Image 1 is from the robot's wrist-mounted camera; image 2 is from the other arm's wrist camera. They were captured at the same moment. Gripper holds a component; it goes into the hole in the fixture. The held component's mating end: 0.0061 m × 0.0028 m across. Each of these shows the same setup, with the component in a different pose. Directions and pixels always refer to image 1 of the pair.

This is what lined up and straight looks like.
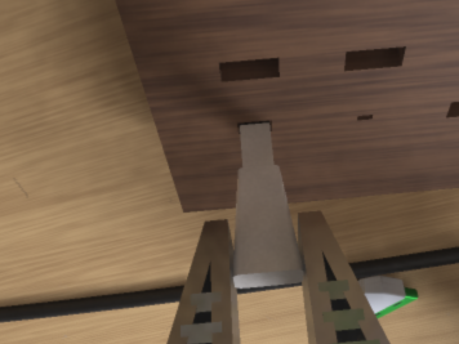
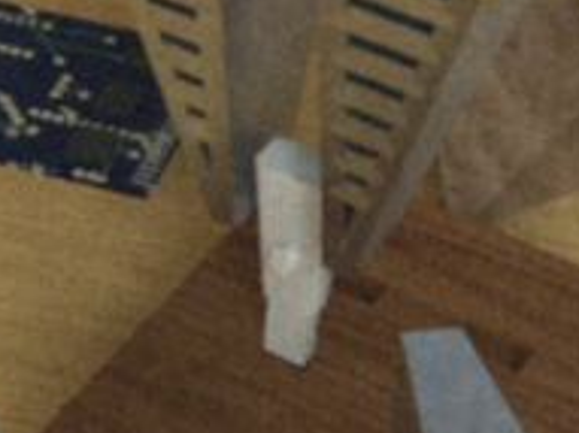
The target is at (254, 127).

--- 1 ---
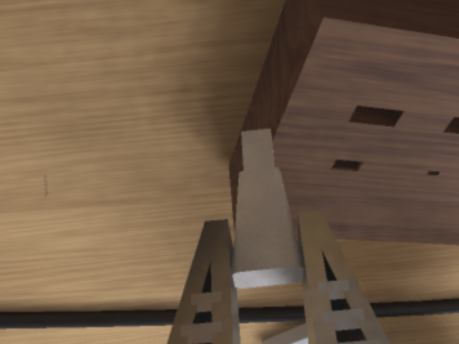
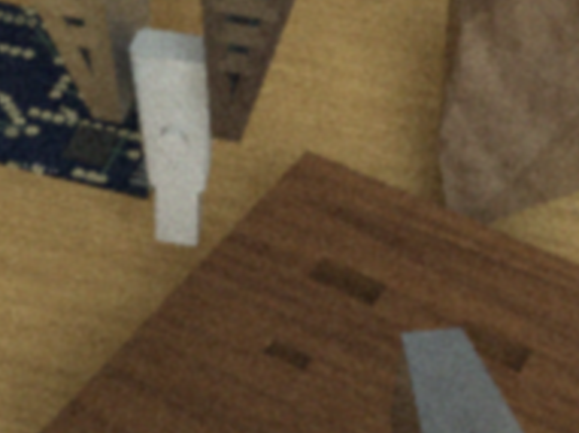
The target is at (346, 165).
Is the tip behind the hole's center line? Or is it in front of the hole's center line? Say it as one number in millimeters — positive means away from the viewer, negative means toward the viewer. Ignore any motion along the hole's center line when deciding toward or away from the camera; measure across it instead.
-19
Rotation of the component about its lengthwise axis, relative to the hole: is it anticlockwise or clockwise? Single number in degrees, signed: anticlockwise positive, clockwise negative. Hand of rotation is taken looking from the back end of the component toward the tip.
20.0
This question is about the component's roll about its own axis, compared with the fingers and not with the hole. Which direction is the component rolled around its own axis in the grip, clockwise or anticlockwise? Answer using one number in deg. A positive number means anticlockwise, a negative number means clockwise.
2.5
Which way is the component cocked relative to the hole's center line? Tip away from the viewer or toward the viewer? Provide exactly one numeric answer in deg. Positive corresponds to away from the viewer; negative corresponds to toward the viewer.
1.3
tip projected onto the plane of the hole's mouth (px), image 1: (255, 128)
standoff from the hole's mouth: 2 mm

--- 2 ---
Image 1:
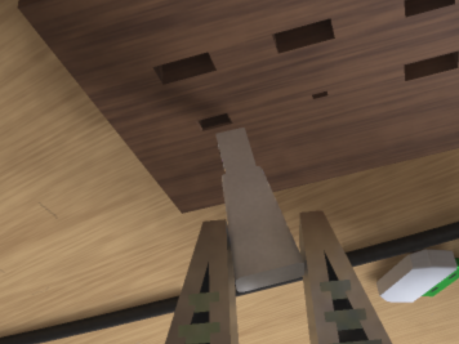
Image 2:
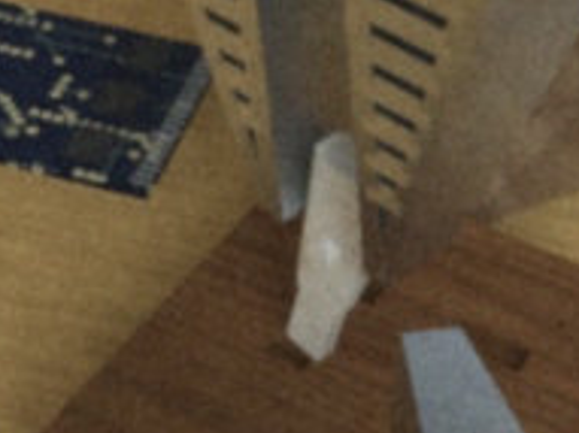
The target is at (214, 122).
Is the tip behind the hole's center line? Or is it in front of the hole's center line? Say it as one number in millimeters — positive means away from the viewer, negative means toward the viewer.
-1
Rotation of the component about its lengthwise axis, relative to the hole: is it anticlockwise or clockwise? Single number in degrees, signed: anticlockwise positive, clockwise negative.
-12.1
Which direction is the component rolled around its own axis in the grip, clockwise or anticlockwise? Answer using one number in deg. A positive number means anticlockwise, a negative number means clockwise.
0.2
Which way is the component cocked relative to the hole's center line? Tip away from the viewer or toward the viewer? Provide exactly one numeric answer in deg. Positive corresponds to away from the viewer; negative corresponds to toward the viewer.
2.1
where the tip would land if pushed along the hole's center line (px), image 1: (228, 119)
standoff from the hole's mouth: 4 mm

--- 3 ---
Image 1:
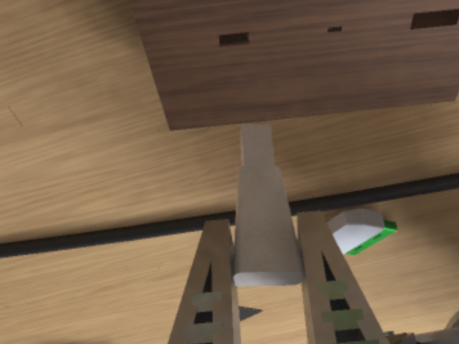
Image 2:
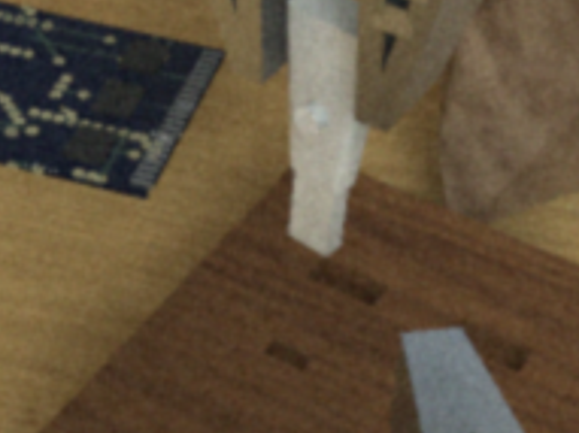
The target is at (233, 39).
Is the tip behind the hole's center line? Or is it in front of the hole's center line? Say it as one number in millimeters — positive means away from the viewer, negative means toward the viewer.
1
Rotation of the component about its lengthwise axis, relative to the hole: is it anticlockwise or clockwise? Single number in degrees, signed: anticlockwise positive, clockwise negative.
-11.3
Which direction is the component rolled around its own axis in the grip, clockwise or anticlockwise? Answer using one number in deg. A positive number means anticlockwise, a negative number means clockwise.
-11.3
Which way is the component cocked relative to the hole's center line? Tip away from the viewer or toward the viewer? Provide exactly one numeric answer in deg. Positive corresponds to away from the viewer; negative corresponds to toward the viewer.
3.0
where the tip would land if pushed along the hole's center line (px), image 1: (245, 42)
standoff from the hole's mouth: 23 mm

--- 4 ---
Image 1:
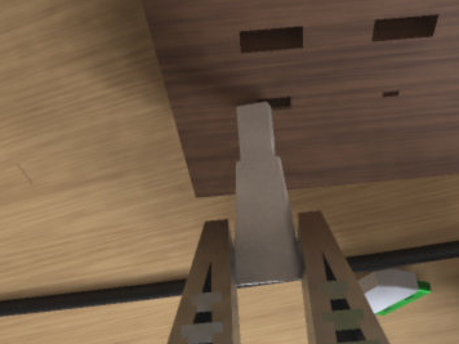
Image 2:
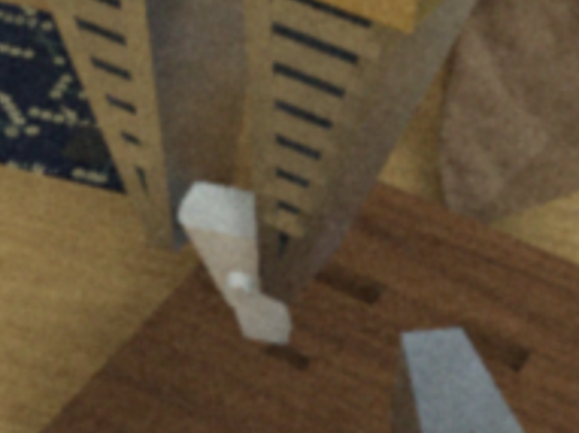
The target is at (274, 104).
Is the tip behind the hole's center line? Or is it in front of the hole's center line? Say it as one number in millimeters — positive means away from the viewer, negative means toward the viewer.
-1
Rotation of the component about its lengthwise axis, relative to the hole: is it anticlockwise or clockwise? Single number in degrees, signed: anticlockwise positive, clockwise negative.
14.3
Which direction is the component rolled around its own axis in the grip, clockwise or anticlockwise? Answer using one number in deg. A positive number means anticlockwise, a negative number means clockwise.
14.3
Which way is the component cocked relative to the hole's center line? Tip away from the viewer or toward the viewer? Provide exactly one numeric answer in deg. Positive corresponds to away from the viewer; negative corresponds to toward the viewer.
-20.8
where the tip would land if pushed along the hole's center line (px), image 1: (253, 102)
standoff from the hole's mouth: 1 mm
